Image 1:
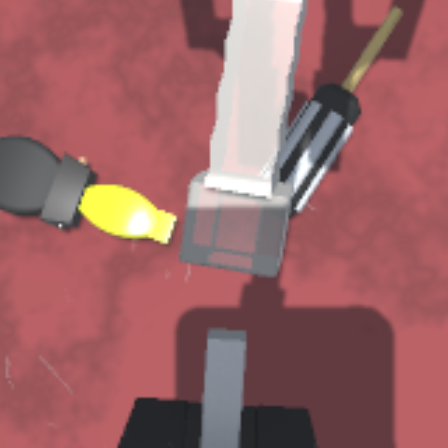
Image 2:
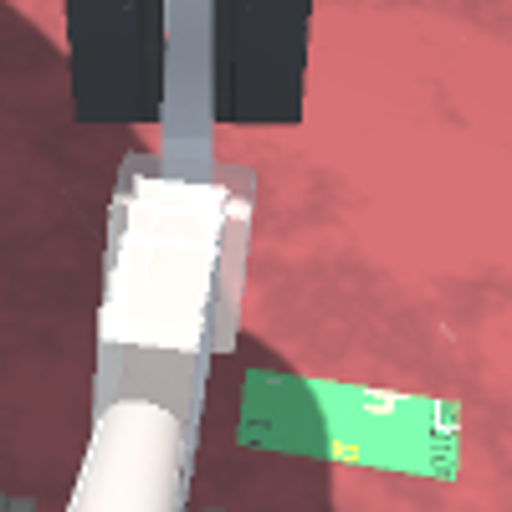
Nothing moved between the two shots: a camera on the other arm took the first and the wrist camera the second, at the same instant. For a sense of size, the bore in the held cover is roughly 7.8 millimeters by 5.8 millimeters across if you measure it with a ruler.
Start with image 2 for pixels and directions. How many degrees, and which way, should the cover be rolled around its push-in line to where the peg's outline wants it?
5° counterclockwise.

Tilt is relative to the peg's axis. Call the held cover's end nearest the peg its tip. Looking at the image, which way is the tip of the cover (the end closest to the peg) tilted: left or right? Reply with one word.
right

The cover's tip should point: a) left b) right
a

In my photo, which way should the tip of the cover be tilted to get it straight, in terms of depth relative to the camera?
Toward the camera

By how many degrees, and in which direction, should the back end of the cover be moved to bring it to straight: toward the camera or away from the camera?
4°, away from the camera

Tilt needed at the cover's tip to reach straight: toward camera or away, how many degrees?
Toward, 4°
